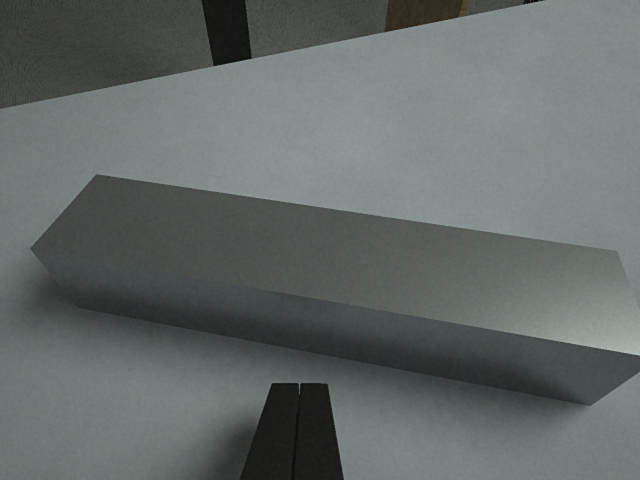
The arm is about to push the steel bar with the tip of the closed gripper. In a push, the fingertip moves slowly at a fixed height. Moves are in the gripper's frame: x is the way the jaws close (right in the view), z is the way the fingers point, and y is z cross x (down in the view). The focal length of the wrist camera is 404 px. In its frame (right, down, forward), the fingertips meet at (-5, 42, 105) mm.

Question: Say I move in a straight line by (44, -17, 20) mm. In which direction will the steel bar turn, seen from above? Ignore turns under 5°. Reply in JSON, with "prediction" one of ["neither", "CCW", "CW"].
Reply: {"prediction": "CCW"}

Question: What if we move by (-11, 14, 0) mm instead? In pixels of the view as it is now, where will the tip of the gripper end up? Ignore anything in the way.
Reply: (256, 449)
